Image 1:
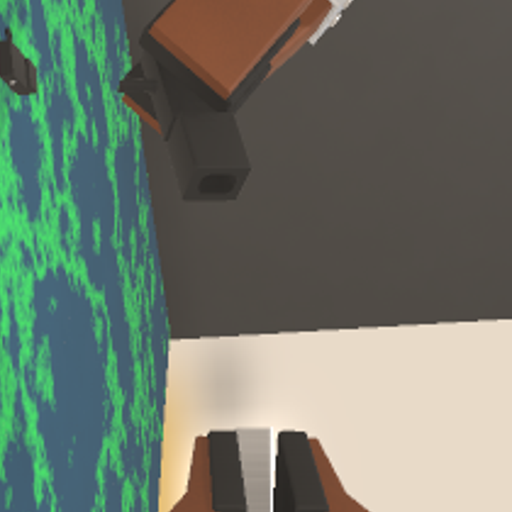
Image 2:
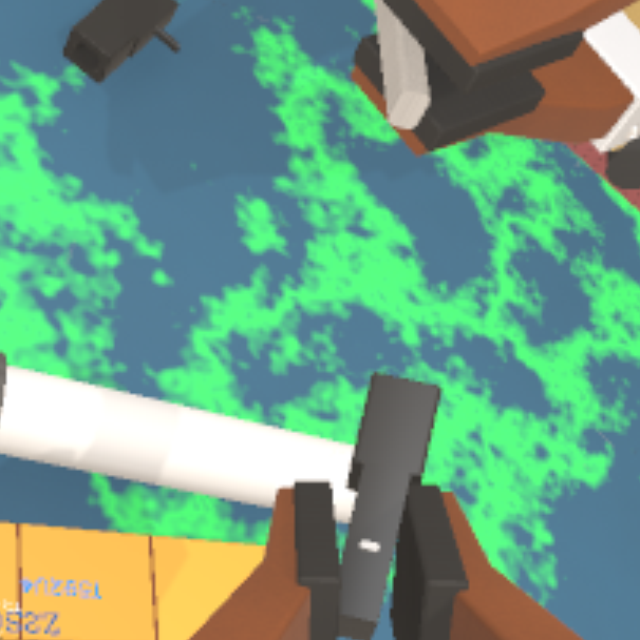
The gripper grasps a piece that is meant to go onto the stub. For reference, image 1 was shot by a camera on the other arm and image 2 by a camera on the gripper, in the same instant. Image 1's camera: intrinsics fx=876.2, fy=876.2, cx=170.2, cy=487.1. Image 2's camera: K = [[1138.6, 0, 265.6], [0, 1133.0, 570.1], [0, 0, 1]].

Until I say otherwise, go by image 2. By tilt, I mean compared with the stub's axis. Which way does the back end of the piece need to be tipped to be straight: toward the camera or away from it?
The back end needs to be tipped toward the camera.
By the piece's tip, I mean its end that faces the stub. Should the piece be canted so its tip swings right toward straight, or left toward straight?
Left
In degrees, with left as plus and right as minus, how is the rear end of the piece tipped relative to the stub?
+17°
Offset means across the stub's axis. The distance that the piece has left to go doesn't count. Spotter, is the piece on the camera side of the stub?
No
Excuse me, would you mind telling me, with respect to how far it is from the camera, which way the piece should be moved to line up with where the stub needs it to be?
Nearer the camera
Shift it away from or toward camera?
Toward
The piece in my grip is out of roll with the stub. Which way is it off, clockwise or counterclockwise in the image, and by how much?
Counterclockwise, by 18°.
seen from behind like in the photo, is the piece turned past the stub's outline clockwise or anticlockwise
anticlockwise
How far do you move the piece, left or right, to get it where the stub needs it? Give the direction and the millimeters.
6.4 mm right
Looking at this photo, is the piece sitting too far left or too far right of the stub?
It's sitting too far left.
